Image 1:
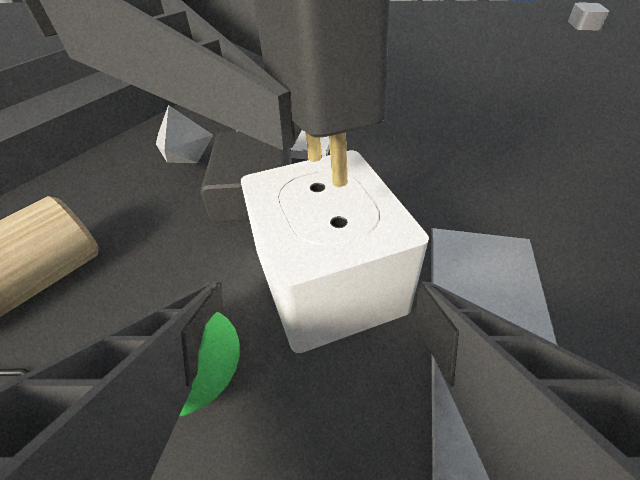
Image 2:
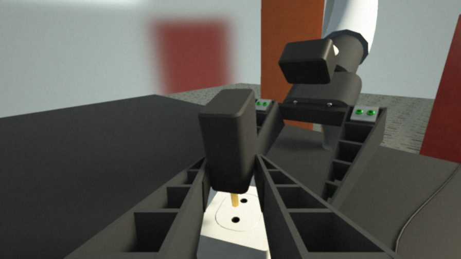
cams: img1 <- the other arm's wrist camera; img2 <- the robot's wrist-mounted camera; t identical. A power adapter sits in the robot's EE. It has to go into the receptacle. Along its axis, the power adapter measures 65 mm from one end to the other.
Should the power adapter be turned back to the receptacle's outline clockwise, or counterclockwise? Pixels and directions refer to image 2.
clockwise
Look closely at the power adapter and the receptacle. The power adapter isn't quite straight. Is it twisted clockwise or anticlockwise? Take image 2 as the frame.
anticlockwise
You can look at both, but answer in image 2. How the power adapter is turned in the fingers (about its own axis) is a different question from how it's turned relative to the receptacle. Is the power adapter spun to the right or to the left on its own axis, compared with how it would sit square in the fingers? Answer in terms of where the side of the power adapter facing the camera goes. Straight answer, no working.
Left
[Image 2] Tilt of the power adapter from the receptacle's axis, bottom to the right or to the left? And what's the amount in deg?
3° right
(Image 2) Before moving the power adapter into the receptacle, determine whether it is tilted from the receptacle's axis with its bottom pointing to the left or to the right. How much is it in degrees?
3° right
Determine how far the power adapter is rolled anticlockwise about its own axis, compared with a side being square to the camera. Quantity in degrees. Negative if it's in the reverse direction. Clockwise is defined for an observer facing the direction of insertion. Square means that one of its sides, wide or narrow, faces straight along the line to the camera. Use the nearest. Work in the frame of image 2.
-19
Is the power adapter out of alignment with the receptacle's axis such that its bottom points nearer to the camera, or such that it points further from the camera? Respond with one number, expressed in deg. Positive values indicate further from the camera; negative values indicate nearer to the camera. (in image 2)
+8
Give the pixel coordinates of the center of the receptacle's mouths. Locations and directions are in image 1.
(327, 203)
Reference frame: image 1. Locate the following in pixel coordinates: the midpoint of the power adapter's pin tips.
(326, 171)
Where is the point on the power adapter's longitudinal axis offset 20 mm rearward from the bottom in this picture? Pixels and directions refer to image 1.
(321, 104)
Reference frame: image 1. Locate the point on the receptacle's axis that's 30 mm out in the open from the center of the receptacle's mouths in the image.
(325, 118)
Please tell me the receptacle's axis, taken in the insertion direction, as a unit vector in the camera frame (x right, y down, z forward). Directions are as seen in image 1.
[0.03, 0.70, 0.71]
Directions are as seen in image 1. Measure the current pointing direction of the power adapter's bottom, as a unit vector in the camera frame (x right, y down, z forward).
[0.08, 0.79, 0.60]
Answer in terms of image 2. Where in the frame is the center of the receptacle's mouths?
(239, 209)
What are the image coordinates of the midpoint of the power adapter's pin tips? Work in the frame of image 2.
(239, 193)
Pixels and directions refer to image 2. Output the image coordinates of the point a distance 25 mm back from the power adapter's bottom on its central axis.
(235, 162)
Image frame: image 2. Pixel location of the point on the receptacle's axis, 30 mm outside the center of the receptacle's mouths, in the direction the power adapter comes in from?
(238, 170)
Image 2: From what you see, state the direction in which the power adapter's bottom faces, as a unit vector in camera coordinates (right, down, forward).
[0.10, 0.88, 0.47]
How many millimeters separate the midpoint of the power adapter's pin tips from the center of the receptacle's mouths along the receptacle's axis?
12.8 mm
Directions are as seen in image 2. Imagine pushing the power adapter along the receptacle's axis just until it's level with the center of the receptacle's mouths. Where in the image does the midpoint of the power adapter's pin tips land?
(239, 209)
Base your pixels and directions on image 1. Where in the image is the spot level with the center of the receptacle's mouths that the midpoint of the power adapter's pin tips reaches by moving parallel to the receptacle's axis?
(327, 203)
